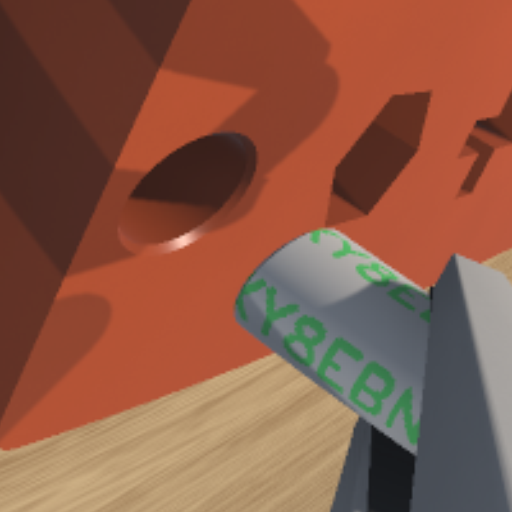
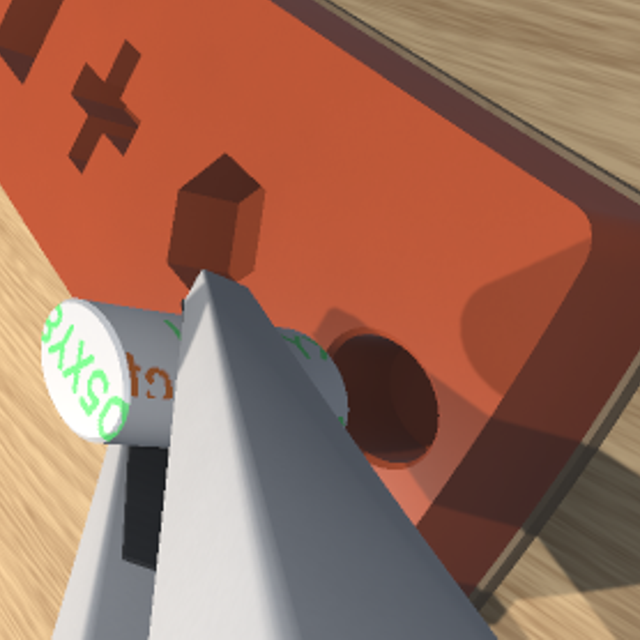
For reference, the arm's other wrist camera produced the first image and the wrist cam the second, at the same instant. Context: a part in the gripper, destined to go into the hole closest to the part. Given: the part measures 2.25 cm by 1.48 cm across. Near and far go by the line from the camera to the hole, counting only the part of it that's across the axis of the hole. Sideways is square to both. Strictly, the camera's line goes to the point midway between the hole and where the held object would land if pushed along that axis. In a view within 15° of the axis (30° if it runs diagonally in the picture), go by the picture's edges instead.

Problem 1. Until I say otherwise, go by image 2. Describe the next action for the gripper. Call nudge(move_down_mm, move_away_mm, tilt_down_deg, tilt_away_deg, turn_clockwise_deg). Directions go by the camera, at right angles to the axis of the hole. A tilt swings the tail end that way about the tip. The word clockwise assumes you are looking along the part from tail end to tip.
nudge(0.9, 0.4, 0, 0, 0)
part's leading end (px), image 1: (288, 275)
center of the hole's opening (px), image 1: (191, 194)
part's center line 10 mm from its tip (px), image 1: (352, 322)
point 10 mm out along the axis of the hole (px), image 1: (249, 239)
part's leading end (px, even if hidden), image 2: (299, 388)
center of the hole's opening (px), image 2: (376, 397)
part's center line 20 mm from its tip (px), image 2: (188, 380)
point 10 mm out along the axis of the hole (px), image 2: (331, 395)
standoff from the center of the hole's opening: 16.8 mm
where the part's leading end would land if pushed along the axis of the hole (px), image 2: (379, 391)
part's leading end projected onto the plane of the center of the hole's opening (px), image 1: (189, 200)
